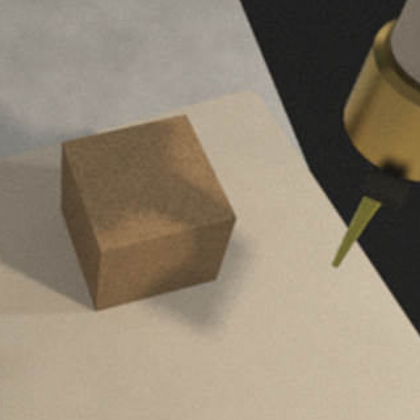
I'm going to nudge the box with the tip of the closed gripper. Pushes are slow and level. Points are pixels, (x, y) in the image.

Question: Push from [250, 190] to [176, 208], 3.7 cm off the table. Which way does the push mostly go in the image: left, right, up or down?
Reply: left

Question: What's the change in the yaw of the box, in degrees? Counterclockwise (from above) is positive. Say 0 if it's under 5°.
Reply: 0
